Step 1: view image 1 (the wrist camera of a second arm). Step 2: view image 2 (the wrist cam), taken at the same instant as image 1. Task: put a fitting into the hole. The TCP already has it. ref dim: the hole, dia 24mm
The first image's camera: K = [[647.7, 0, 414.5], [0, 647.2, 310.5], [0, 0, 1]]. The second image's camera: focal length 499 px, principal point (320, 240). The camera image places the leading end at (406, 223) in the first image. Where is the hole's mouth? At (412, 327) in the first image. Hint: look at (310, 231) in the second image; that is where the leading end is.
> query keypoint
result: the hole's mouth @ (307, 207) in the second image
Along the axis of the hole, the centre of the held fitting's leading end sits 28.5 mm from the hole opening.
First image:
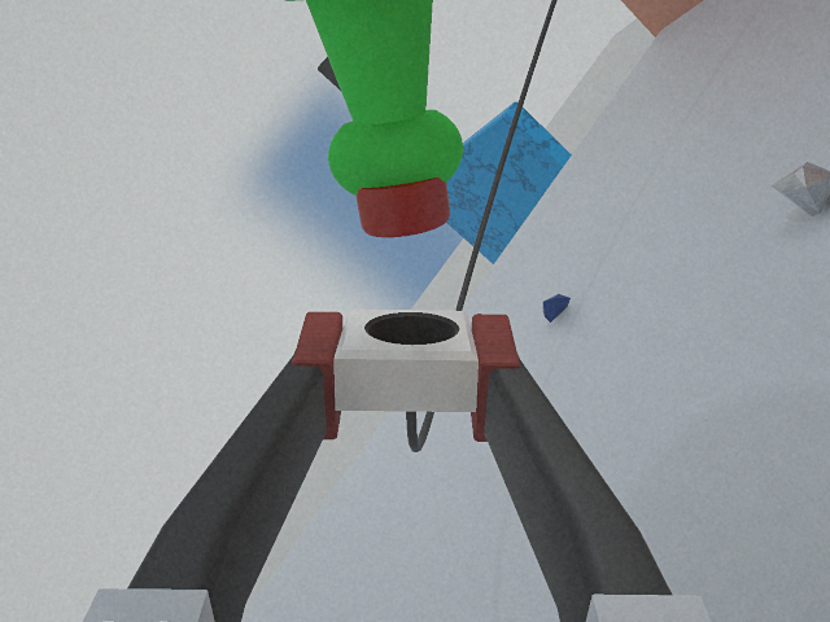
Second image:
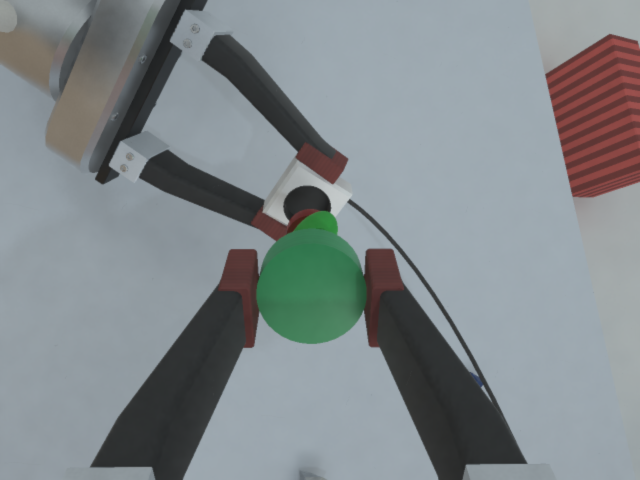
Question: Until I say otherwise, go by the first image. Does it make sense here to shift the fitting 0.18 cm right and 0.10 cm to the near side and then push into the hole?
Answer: Not yet. Swing the fitting's tail end 9 degrees right and 5 degrees to the far side, pivoting on its leading end. Then make that move, and slide it straight in.
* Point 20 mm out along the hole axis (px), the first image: (413, 256)
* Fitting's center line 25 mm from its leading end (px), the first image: (391, 126)
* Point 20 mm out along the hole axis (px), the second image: (306, 224)
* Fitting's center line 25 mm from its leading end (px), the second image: (310, 248)
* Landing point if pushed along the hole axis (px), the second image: (310, 205)
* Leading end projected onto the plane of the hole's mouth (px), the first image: (405, 326)
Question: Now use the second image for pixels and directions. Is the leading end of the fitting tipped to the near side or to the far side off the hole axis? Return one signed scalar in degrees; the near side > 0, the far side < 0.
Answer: -11
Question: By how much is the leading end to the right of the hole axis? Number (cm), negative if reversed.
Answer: 0.19
